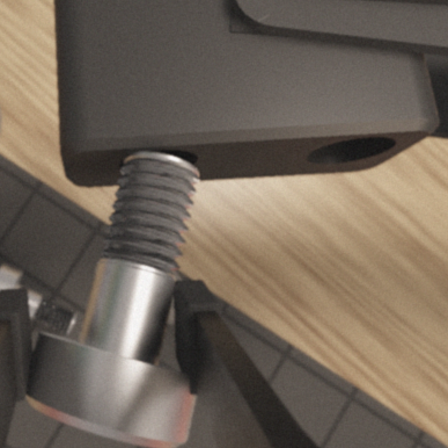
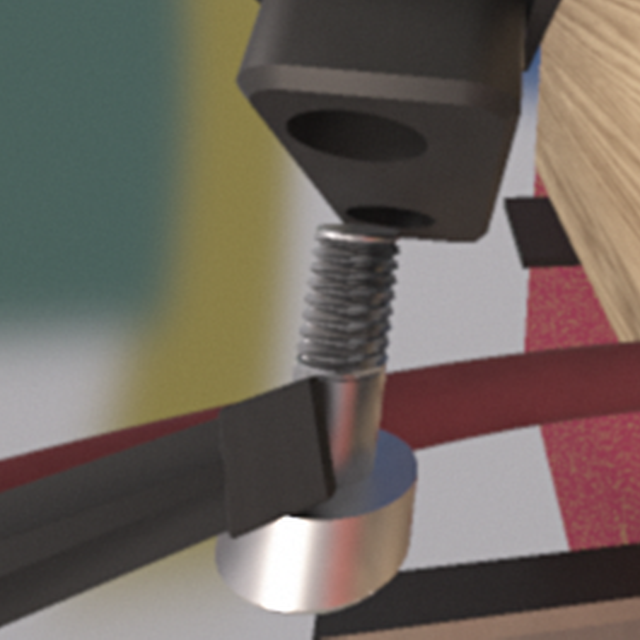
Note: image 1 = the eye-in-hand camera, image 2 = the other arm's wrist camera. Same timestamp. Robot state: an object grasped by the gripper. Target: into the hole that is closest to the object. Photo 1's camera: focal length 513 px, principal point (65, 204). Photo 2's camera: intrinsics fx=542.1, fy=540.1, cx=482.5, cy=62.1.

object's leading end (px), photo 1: (161, 166)
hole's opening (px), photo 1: (157, 162)
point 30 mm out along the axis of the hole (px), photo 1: (167, 275)
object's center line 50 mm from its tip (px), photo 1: (114, 365)
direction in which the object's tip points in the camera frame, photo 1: [0.26, -0.94, 0.23]
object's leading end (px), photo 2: (360, 229)
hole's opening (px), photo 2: (390, 217)
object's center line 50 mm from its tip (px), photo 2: (325, 478)
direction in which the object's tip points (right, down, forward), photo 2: [0.10, -0.97, 0.20]
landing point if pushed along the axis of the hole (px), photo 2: (362, 215)
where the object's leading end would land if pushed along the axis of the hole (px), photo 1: (160, 154)
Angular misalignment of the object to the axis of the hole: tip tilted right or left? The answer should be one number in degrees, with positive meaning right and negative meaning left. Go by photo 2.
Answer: -2
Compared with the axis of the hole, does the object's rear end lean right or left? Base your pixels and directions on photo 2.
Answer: right
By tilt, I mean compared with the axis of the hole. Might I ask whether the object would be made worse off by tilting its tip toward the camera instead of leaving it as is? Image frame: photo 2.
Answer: Yes
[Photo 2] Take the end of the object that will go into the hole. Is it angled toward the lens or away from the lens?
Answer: Toward the lens
